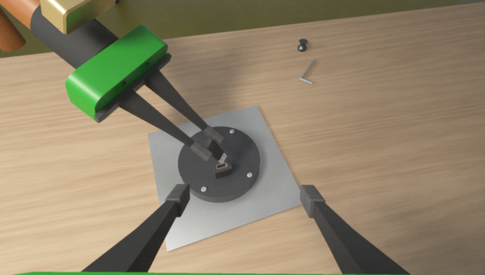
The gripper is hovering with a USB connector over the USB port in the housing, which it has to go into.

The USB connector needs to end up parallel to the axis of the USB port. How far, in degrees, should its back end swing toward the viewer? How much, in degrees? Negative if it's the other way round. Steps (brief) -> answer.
Lower end at (223, 159)
30 mm back along its center line: (213, 149)
If it were straight, that would be at (221, 146)
The difference has a component of 1.0 px toward the viewer
At about 0.7 px/mm, that's 1.0 / 0.7 = 1.4 mm
Its back end leans asin(1.4 / 30) = 3° that way, so its lower end points away from the viewer
=> -3
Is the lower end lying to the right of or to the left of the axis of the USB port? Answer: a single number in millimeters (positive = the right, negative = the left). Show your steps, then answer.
Lower end at (223, 159), USB port at (221, 165)
Gap along the axis ≈ 14.8 mm
Pushed straight in, it lands at (224, 165)
Its miss has a component of 2.4 px to the right
Scale that way ≈ 0.76 px/mm
Offset = 2.4 / 0.76 = 3.2 mm
=> 3.2
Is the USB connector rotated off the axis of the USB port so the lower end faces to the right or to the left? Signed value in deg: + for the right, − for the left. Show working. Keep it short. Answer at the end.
Lower end at (223, 159)
30 mm back along its center line: (213, 149)
If it were straight, that would be at (221, 146)
The difference has a component of 8.8 px to the left
At about 0.85 px/mm, that's 8.8 / 0.85 = 10.4 mm
Its back end leans asin(10.4 / 30) = 20° that way, so its lower end points to the right
=> 20
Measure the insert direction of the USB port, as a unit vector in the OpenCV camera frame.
[0.00, 0.58, 0.81]
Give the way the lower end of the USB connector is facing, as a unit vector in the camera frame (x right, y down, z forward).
[0.33, 0.47, 0.82]
